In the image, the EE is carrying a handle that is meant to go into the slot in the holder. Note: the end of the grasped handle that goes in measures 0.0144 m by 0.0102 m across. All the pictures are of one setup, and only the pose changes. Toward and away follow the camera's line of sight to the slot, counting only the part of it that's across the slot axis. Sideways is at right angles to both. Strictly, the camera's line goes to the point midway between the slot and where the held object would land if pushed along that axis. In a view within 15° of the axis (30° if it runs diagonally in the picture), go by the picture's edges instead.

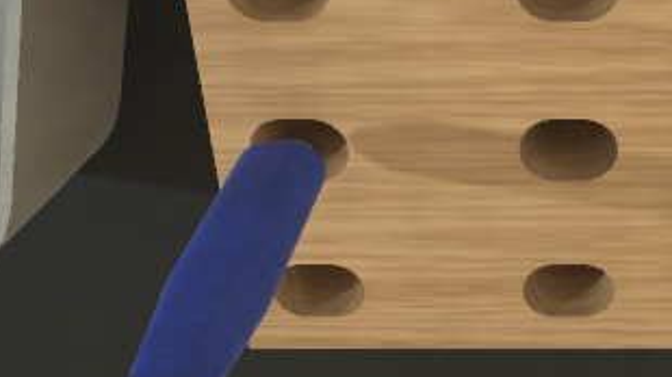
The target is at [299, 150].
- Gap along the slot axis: 8.4 mm

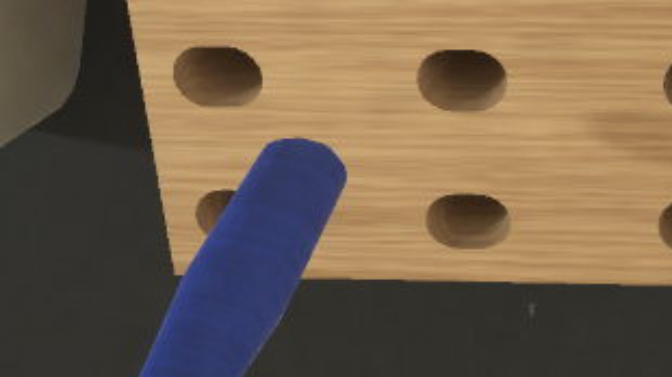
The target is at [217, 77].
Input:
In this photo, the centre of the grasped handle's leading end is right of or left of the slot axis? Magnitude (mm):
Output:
20.7 mm right
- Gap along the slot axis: 29.7 mm

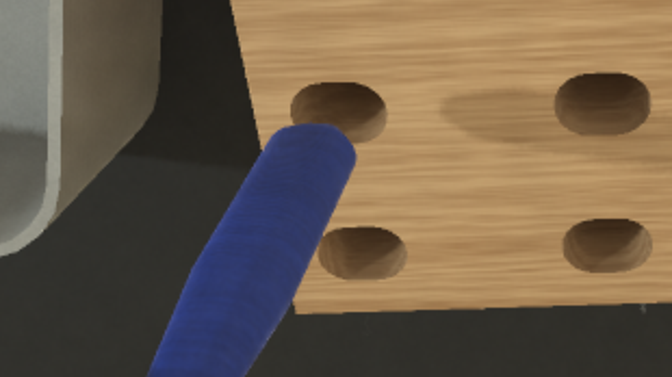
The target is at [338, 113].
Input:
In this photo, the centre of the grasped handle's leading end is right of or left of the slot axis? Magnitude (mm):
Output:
1.6 mm left
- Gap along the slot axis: 14.7 mm
